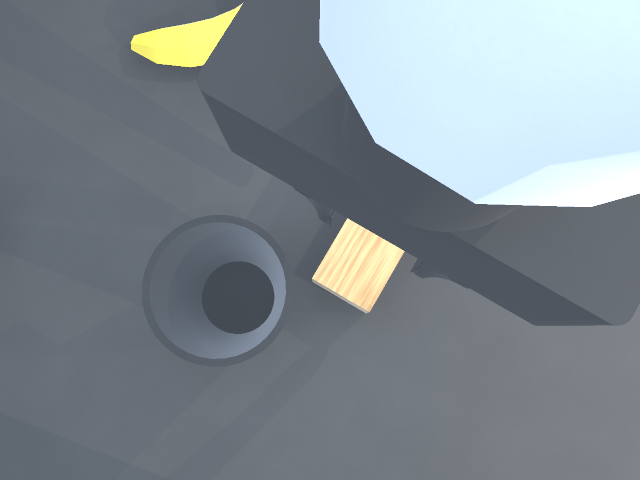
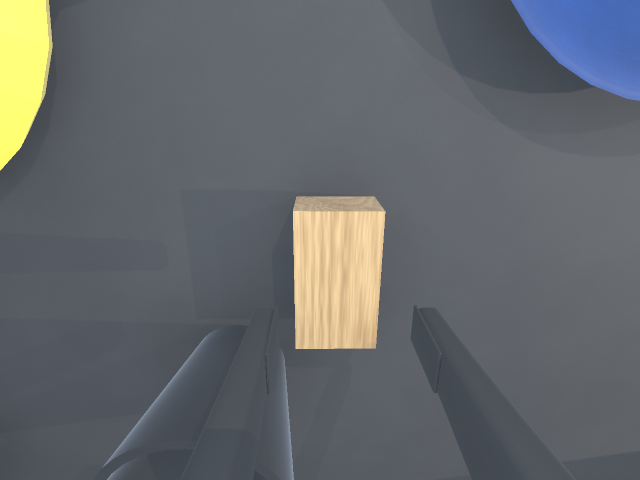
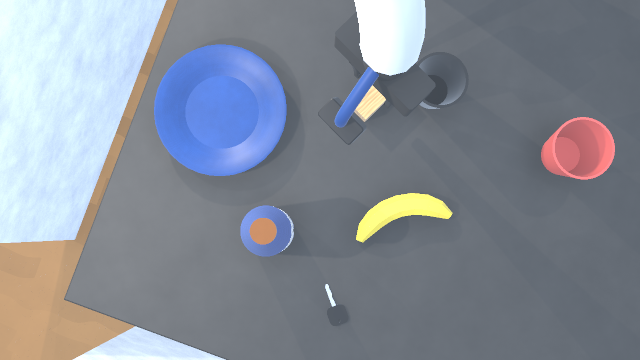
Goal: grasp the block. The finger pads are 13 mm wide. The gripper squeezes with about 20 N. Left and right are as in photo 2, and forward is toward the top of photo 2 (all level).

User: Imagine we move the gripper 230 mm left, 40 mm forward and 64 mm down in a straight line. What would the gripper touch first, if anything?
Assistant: The banana
